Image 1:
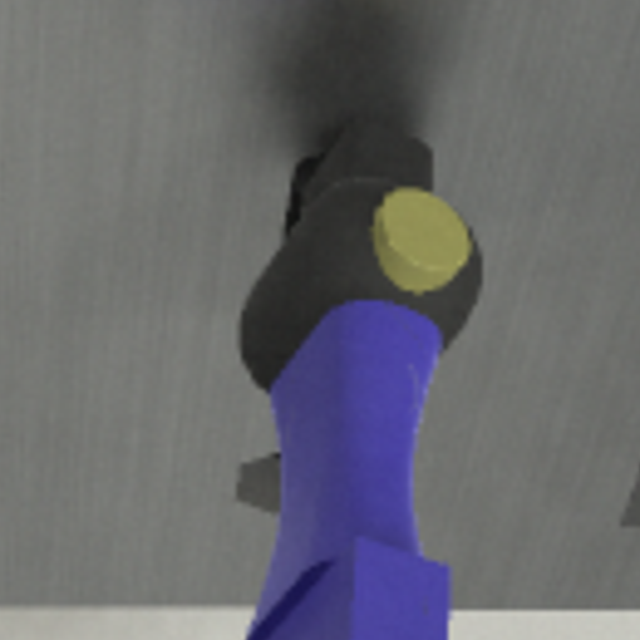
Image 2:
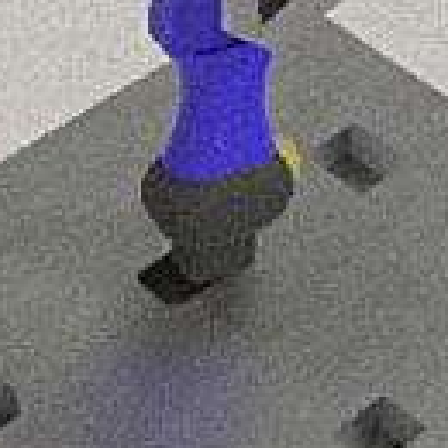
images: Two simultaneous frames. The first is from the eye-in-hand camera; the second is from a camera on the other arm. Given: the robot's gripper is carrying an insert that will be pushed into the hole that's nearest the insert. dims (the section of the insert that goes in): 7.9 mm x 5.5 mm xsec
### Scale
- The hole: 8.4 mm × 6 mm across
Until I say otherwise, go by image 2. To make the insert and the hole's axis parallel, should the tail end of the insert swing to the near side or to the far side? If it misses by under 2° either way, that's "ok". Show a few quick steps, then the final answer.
Leading end at [213, 260]
20 mm back along its center line: [221, 112]
If it were straight, that would be at [239, 124]
The difference has a component of 9.8 px to the far side
At about 6.79 px/mm, that's 9.8 / 6.79 = 1.4 mm
Its tail end leans asin(1.4 / 20) = 4° that way, so its leading end points to the near side
Final answer: Near side
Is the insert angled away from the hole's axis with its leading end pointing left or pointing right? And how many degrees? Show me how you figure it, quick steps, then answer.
Leading end at [213, 260]
20 mm back along its center line: [221, 112]
If it were straight, that would be at [239, 124]
The difference has a component of 19.8 px left
At about 10.23 px/mm, that's 19.8 / 10.23 = 1.9 mm
Its tail end leans asin(1.9 / 20) = 5° that way, so its leading end points right
Final answer: 5° right
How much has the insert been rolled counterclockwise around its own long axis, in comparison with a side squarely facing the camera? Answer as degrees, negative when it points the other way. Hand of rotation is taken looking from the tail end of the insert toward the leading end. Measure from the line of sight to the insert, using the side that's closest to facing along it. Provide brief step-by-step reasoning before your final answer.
Across its leading end, its midline runs from [179, 271] to [246, 250]
Square to the camera, that would run from [175, 258] to [250, 262]
So it's rolled about 30° counterclockwise
Final answer: 30
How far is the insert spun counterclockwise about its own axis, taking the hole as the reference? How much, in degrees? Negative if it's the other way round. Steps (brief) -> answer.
Across its leading end, its midline runs from [179, 271] to [246, 250]
Matched to the hole, that would run from [187, 278] to [238, 243]
So it's rolled about 19° clockwise
Final answer: -19
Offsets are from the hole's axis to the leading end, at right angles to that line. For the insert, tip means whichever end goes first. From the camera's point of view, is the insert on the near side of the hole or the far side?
The far side.
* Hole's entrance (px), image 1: [340, 205]
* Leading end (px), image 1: [367, 170]
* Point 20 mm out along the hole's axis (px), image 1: [363, 484]
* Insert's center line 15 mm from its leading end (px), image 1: [353, 372]
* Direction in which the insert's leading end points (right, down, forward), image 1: [0.02, -0.66, 0.75]
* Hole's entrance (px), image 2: [180, 274]
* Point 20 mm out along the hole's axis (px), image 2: [204, 138]
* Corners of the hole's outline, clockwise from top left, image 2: [132, 276], [188, 240], [229, 272], [173, 309]
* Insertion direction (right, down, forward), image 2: [0.01, 0.65, 0.76]
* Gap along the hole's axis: 0.6 mm
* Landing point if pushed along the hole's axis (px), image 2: [212, 264]
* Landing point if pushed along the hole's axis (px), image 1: [367, 163]
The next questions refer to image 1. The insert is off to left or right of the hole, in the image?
Right
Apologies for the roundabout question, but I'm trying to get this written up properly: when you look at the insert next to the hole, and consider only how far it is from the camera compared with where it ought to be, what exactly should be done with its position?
Move it farther from the camera
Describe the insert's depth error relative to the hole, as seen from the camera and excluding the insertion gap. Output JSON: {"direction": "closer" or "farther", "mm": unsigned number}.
{"direction": "closer", "mm": 3.4}
